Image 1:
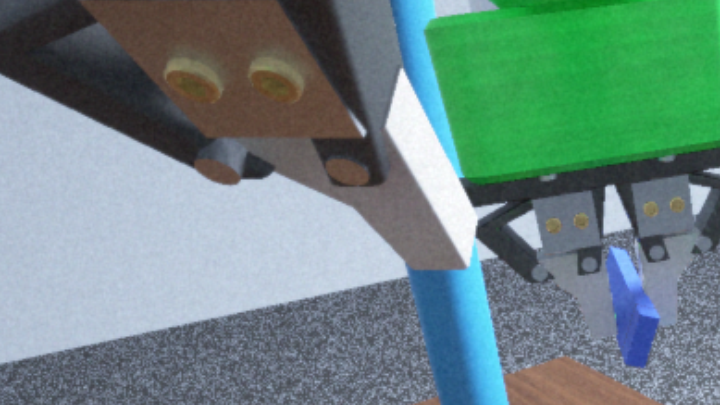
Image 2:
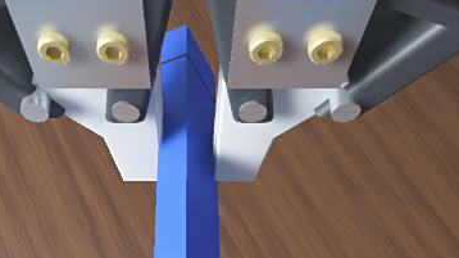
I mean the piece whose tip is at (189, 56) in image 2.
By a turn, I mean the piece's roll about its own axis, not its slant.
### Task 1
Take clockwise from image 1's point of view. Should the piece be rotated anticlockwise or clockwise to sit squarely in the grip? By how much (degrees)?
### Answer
Anticlockwise, 25°
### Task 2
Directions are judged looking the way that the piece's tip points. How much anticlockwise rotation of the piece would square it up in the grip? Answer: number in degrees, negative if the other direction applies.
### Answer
-25
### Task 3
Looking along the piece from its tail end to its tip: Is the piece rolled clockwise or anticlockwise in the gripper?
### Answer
Anticlockwise
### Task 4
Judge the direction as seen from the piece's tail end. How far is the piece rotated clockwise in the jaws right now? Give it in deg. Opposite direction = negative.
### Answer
-25
